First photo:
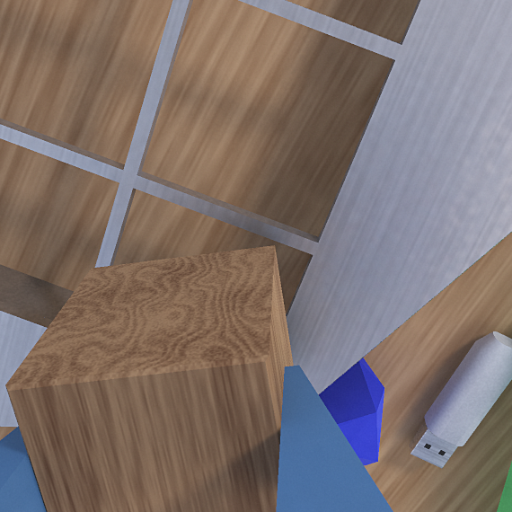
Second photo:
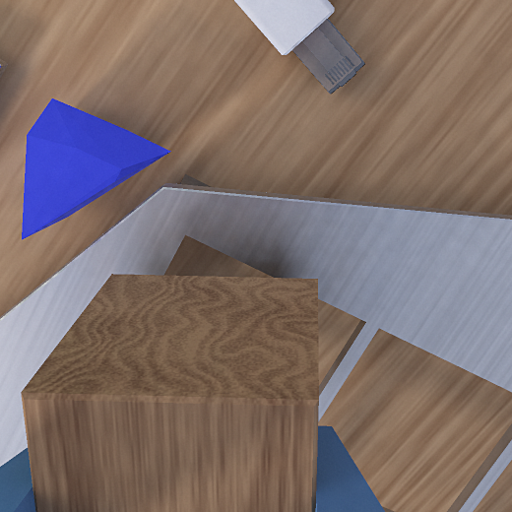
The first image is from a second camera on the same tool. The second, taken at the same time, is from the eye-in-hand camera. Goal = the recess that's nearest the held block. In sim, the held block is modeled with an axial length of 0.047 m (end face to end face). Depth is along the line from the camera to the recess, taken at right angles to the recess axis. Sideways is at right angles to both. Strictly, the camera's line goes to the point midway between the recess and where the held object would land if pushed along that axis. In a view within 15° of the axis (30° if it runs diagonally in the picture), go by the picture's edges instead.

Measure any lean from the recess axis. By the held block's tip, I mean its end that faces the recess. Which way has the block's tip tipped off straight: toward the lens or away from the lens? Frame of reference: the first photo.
Away from the lens, by 2°.

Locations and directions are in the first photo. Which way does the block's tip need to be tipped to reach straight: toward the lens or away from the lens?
Toward the lens, by 2°.

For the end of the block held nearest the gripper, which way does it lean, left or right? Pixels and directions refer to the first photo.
right

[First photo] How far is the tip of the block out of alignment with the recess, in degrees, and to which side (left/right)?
4 degrees, left

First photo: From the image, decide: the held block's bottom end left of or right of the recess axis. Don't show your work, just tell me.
Right

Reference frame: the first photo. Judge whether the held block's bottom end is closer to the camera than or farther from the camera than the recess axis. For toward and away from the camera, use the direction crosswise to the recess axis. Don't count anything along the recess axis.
Farther

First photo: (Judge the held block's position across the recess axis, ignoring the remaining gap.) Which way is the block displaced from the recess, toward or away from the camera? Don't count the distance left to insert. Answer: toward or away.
away

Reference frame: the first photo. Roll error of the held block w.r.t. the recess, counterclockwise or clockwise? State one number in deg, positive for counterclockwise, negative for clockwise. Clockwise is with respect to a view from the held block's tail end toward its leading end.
+28

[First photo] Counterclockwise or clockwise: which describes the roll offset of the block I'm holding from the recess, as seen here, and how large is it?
Counterclockwise, 28°.

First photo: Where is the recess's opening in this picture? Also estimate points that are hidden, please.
[194, 300]

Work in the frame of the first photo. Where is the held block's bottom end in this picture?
[199, 336]

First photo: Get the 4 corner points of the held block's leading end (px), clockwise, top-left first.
[95, 269], [272, 247], [296, 399], [133, 417]

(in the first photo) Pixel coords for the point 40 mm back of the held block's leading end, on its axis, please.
[169, 451]

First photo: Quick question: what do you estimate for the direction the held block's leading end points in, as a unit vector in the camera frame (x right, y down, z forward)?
[0.01, -0.28, 0.96]

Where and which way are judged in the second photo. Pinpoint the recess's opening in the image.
[231, 360]

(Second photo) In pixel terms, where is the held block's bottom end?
[217, 365]

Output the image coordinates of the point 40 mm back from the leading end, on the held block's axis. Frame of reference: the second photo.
[183, 488]

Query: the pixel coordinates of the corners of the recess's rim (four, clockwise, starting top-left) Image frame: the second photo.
[185, 234], [366, 322], [272, 470], [98, 398]

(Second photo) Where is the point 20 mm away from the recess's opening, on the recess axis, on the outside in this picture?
[226, 408]

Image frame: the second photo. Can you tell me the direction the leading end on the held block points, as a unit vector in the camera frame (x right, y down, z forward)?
[0.01, -0.28, 0.96]

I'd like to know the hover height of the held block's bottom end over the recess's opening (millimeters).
10.2 mm

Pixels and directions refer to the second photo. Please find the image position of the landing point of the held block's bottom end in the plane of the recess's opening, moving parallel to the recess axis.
[220, 343]

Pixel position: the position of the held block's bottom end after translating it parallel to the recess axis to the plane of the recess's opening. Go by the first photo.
[207, 315]

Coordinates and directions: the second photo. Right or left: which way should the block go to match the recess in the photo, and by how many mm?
Right, 3.3 mm

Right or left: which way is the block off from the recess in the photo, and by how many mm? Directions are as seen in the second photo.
Left, 3.3 mm
